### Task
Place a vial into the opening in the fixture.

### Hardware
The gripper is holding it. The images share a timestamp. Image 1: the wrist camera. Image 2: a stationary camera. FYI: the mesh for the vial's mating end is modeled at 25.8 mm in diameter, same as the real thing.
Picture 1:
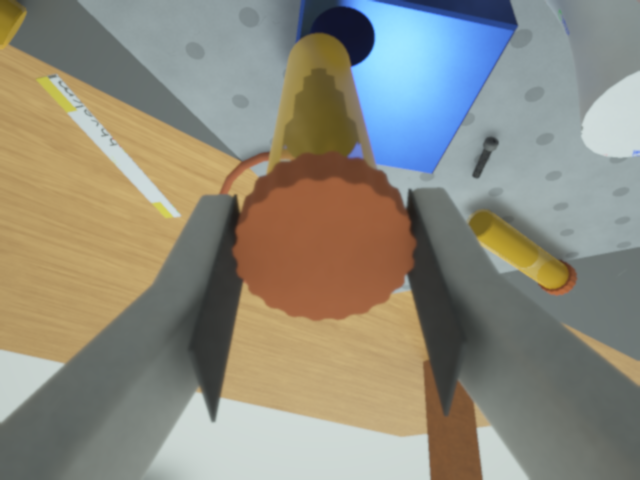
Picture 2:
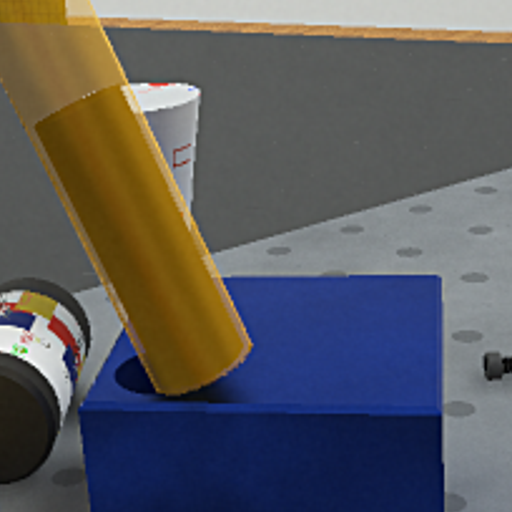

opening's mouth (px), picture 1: [342, 39]
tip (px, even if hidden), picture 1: [318, 66]
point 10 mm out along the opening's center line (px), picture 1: [341, 54]
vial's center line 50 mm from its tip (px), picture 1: [319, 108]
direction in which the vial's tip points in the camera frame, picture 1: [-0.01, -0.59, 0.80]
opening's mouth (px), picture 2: [166, 371]
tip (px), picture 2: [204, 369]
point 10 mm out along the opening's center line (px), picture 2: [163, 334]
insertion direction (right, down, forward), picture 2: [0.10, 0.92, 0.37]
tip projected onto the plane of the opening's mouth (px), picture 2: [206, 384]
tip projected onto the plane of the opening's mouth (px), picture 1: [319, 60]
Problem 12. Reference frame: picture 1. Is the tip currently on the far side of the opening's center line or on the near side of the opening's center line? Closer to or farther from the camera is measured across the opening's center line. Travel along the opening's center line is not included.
far side
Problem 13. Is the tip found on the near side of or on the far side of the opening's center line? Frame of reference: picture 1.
far side
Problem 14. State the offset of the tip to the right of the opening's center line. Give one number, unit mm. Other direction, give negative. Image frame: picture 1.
-8.5
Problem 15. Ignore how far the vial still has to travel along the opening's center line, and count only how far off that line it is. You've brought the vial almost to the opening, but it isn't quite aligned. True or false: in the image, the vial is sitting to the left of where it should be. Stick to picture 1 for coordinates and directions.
True
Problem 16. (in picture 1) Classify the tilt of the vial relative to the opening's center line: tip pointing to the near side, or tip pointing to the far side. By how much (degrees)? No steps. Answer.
far side, 21°
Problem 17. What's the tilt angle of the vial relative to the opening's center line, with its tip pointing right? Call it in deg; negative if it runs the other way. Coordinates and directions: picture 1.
-3
